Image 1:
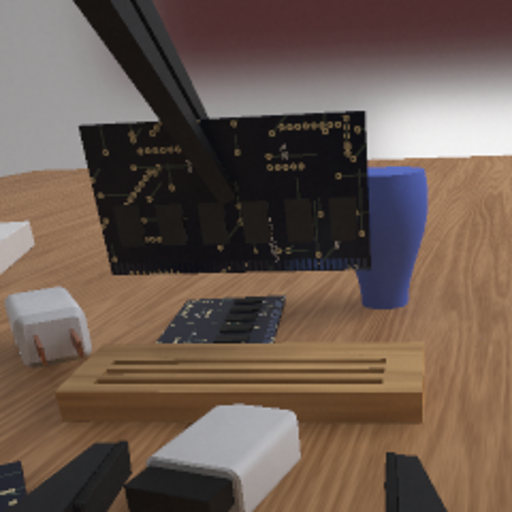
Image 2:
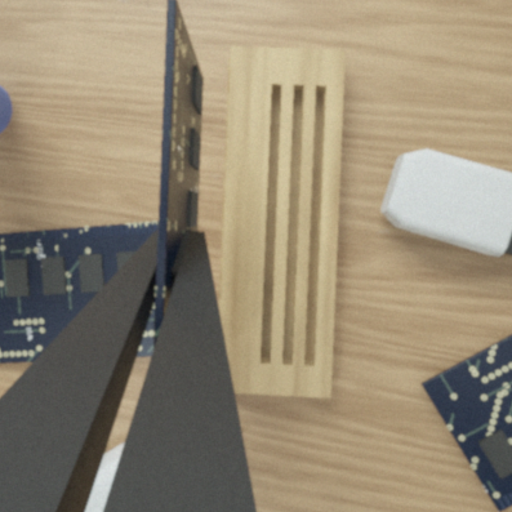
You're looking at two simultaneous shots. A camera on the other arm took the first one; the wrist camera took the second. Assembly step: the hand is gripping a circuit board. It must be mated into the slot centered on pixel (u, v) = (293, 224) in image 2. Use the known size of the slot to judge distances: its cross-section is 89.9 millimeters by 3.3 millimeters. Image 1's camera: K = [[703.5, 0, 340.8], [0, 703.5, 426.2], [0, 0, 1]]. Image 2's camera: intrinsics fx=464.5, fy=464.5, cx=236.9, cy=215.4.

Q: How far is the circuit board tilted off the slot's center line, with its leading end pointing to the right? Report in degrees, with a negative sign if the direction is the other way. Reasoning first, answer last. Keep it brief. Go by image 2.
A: Leading end at (194, 239)
30 mm back along its center line: (177, 246)
If it were straight, that would be at (176, 246)
The difference has a component of 0.8 px to the right
At about 4.76 px/mm, that's 0.8 / 4.76 = 0.2 mm
Its back end leans asin(0.2 / 30) = 0° that way
Answer: 0

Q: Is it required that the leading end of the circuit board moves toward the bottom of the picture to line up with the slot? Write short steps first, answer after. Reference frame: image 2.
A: Leading end at (194, 239), slot at (293, 224)
Gap along the axis ≈ 22.7 mm
Pushed straight in, it lands at (203, 235)
Its miss has a component of 10.5 px toward the bottom of the picture
Scale that way ≈ 3.11 px/mm
Offset = 10.5 / 3.11 = 3.4 mm
Answer: No
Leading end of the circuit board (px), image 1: (239, 272)
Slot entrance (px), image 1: (240, 371)
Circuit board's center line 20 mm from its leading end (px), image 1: (230, 210)
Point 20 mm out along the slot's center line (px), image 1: (232, 310)
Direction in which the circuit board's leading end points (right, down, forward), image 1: [0.06, 0.86, 0.50]
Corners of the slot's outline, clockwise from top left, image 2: (293, 86), (304, 86), (292, 363), (282, 362)
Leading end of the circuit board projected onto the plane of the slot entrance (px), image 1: (247, 335)
